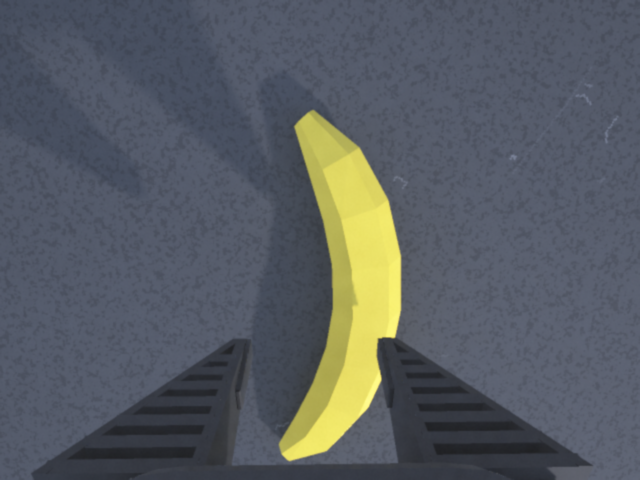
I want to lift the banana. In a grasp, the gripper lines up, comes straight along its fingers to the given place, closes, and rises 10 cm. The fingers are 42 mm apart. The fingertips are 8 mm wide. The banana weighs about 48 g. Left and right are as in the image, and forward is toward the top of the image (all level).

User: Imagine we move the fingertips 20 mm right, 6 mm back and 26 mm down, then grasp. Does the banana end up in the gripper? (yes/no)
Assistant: yes

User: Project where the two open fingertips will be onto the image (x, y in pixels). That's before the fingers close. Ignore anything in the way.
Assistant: [312, 331] and [415, 331]

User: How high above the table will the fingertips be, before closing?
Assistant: 6 mm

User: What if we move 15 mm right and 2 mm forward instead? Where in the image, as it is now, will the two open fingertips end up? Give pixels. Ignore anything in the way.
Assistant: [296, 340] and [421, 339]

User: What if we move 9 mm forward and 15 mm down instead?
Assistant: [257, 307] and [371, 306]

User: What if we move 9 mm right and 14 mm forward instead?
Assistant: [278, 307] and [405, 306]

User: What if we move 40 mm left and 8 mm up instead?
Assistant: [122, 360] and [256, 359]

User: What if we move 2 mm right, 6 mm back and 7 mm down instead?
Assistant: [260, 354] and [377, 353]
